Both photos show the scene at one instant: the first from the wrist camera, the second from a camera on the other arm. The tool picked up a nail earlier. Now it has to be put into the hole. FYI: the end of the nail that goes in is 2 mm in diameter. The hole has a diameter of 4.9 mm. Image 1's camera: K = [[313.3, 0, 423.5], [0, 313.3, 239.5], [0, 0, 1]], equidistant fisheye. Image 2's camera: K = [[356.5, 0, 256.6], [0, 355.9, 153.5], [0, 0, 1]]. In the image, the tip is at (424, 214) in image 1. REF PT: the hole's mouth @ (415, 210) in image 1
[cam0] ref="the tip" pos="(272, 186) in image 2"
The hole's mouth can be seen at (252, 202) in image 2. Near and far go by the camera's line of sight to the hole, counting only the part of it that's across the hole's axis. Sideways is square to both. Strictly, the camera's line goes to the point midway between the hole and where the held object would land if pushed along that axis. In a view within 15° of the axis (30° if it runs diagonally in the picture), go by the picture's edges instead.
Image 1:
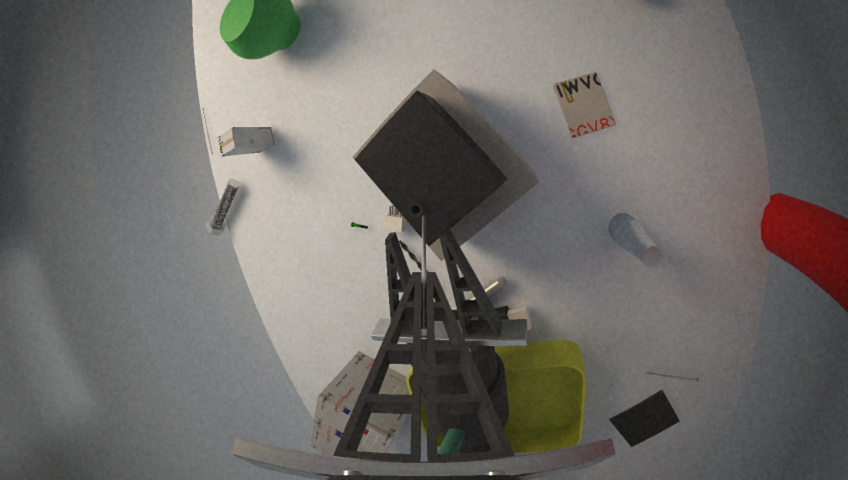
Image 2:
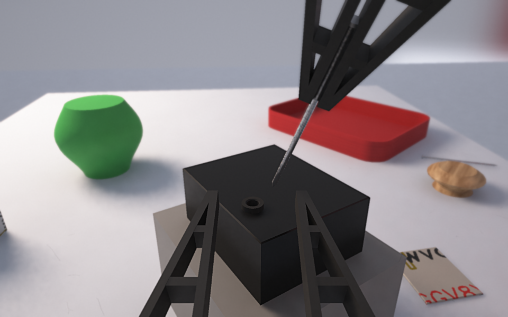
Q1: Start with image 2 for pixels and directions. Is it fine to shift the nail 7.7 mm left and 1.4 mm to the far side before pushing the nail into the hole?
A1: No. Tilt the nail's tail end 14° left and 27° to the far side, pivoting on its tip. Then make that move, and slide it straight in.
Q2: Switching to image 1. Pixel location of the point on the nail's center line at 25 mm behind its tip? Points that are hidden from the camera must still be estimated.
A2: (424, 245)
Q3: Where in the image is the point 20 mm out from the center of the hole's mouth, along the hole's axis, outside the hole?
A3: (401, 217)
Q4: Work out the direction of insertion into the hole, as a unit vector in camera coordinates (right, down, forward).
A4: [0.33, -0.27, 0.90]
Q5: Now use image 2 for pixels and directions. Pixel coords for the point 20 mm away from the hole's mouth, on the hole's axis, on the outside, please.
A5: (252, 157)
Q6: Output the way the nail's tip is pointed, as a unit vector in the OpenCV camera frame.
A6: [-0.23, 0.60, 0.76]
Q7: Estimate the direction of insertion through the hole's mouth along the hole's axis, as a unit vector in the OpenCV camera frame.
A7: [0.00, 0.91, 0.42]
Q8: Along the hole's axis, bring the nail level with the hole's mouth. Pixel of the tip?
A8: (271, 204)
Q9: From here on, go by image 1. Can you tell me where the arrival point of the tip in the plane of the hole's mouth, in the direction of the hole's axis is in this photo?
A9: (428, 211)
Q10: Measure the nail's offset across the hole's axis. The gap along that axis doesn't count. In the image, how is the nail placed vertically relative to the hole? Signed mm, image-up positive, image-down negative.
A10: -4.2 mm
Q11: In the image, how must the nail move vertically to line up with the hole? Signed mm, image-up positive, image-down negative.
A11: +4.2 mm
